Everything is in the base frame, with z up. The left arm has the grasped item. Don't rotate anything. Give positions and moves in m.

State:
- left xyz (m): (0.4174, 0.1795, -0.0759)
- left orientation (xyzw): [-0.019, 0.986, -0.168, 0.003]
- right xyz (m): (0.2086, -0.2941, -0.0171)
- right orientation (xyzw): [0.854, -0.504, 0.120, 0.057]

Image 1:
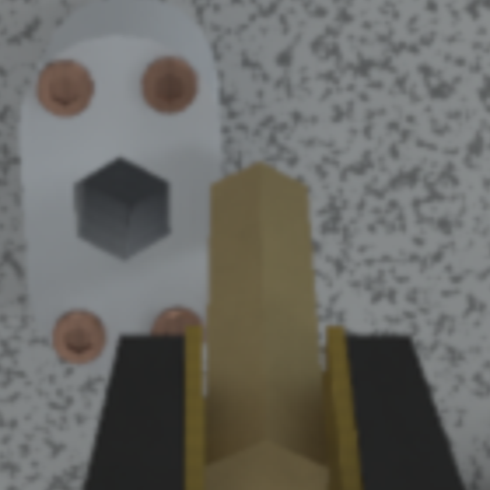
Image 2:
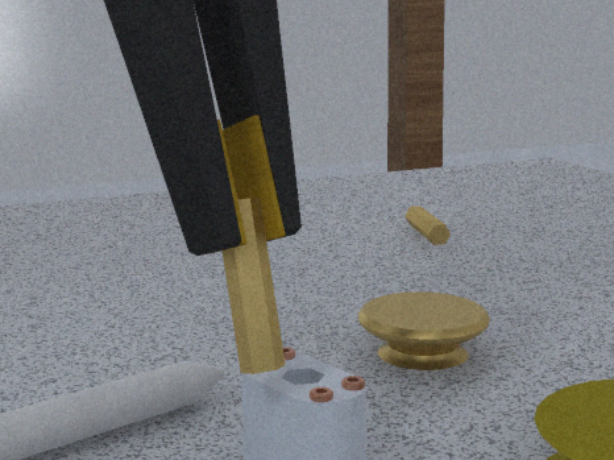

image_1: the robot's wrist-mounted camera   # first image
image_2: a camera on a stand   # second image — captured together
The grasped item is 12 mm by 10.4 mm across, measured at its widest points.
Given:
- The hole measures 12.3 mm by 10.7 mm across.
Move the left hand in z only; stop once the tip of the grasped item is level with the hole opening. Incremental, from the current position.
(0.0000, 0.0000, -0.0065)

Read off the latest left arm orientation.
[-0.019, 0.986, -0.168, 0.003]
